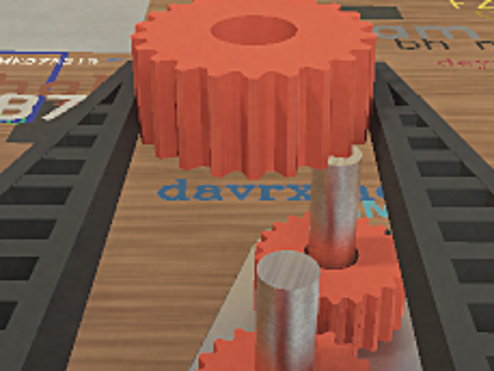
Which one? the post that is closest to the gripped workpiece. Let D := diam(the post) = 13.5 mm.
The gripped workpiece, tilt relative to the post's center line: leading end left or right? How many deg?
1° right
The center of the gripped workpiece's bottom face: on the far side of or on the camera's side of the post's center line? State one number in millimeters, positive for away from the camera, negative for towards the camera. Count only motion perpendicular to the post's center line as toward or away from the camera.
-3.7
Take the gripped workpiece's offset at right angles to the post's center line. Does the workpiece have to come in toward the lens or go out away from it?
out
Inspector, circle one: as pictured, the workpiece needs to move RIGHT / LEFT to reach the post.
Right
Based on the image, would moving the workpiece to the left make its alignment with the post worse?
Yes
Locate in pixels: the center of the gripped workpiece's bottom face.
[254, 119]
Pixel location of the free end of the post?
[288, 269]
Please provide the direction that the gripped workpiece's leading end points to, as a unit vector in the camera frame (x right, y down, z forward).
[0.00, 0.93, 0.38]
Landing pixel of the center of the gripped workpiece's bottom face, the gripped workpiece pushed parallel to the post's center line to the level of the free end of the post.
[251, 279]
